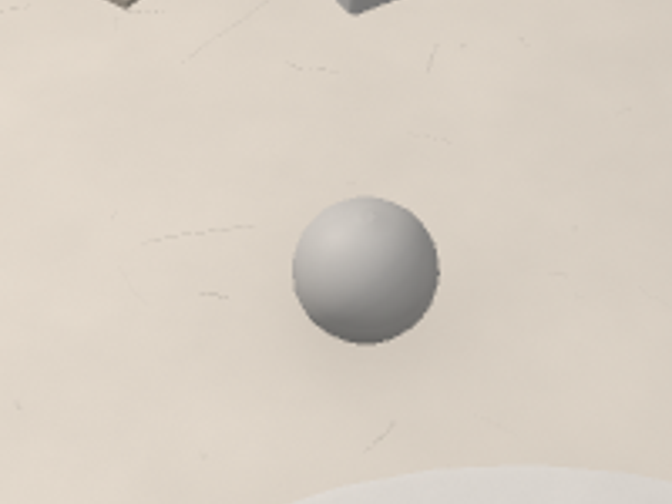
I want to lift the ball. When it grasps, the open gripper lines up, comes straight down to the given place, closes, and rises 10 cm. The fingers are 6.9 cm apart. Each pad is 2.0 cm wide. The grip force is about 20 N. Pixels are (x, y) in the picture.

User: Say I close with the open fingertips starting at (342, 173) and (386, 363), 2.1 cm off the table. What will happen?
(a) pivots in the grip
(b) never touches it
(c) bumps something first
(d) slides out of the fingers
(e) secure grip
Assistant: e
